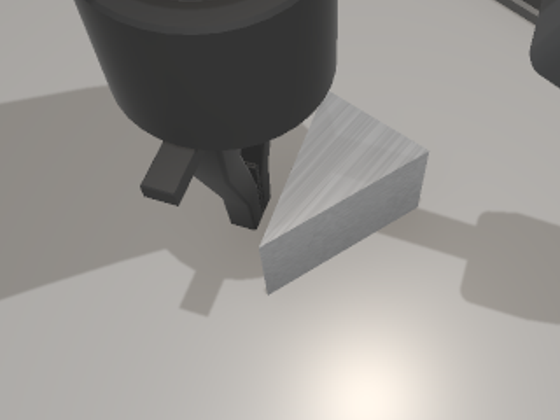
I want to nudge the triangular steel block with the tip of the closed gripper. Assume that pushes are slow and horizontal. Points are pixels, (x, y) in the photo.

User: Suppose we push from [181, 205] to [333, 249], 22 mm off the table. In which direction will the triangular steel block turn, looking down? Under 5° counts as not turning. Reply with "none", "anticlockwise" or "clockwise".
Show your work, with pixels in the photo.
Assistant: In the photo, it goes mostly right.
The center of mass is at [338, 189]. Projected to the push's height, it's at [339, 185].
The push's line passes below the center of mass.
Pushing right, below the center of mass, turns it counterclockwise.
Answer: anticlockwise
